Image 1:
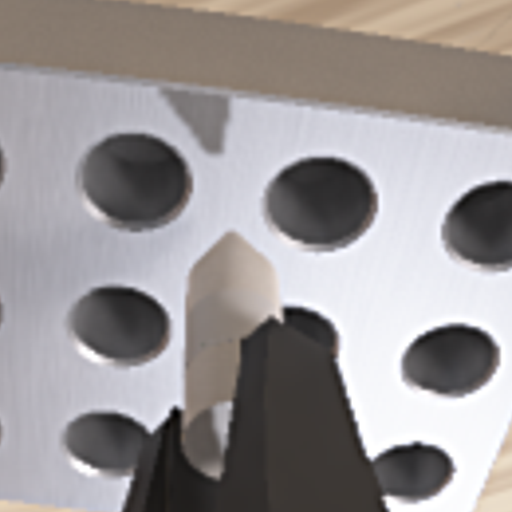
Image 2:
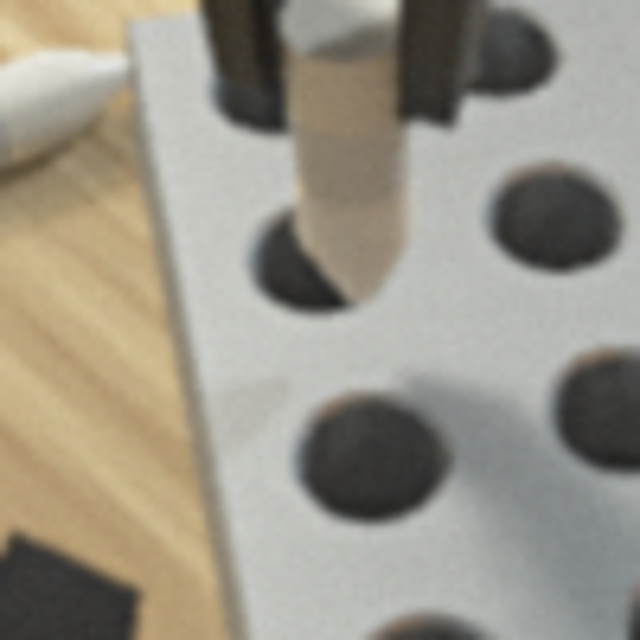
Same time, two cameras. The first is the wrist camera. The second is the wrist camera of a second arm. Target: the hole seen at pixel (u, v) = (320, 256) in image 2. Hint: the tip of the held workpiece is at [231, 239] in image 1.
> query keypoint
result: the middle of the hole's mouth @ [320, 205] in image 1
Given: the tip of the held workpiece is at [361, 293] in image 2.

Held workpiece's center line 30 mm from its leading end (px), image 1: [235, 371]
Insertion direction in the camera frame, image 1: [0.00, -0.57, 0.82]
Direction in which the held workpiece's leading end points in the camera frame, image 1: [-0.02, -0.54, 0.84]
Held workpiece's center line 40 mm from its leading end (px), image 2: [346, 38]
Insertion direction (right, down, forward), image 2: [0.00, 0.75, 0.66]
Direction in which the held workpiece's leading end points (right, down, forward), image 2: [0.03, 0.75, 0.66]
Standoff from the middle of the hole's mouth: 0.0089 m
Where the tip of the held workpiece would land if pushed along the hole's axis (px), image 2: [362, 342]
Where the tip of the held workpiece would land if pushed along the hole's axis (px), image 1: [231, 206]
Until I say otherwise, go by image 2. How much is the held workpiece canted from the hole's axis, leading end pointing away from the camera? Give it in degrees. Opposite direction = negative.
-0.6
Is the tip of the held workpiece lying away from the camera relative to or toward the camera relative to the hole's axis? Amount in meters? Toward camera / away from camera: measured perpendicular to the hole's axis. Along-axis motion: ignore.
Toward, 0.0129 m
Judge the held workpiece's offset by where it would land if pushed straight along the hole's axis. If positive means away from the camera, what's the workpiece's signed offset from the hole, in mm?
-12.9 mm
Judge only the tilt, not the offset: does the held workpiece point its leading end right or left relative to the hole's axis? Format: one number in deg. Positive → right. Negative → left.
1.9
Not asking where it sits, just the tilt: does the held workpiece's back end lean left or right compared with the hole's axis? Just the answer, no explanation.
Left
